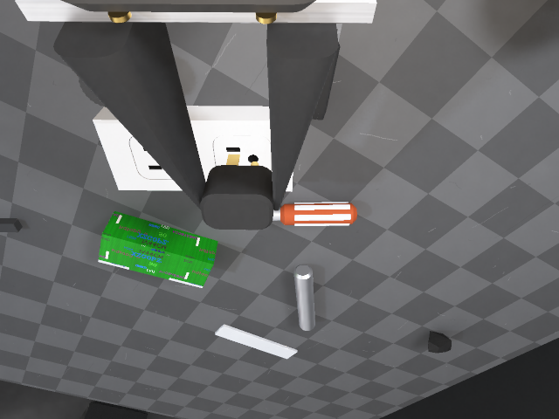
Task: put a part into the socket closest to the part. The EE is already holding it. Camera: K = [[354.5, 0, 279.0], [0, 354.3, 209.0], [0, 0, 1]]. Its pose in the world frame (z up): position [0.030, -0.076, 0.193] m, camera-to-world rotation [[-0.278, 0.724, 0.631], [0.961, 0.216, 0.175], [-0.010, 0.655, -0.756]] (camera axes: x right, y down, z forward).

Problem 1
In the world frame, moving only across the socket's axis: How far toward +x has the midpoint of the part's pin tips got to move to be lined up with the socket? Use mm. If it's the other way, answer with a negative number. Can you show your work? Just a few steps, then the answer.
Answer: Move to the right ≈ -1.3 mm, along [-0.09, 1.00, 0.00]
Move further from the camera ≈ 1.4 mm, along [1.00, 0.09, 0.00]
x: -1.3 × -0.09 + 1.4 × 1.0 = 1.5 mm
Final answer: 1.5
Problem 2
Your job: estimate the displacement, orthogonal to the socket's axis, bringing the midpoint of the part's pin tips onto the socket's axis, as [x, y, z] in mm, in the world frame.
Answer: [1.5, -1.2, 0.0]
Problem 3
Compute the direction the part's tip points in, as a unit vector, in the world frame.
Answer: [0.00, 0.00, -1.00]
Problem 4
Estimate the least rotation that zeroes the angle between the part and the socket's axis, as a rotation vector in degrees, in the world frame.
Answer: [0, 0, 0]
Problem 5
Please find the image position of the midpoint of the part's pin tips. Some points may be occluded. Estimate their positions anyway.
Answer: [244, 164]
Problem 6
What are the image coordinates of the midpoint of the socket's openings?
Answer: [242, 159]
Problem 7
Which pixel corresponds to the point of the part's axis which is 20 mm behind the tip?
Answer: [241, 186]
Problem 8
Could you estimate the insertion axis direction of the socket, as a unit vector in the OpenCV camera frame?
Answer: [0.01, -0.66, 0.76]
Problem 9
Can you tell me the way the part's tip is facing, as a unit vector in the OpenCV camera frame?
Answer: [0.01, -0.66, 0.76]
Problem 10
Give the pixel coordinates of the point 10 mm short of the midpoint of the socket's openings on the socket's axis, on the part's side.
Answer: [241, 168]
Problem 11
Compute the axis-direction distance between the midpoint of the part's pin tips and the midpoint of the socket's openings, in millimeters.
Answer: 7.1
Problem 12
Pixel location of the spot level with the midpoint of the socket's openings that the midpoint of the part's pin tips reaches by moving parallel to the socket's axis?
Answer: [245, 157]
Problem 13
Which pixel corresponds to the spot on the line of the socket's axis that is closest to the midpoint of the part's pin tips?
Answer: [241, 166]
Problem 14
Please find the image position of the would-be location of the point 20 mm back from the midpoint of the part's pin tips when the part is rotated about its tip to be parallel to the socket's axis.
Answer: [241, 186]
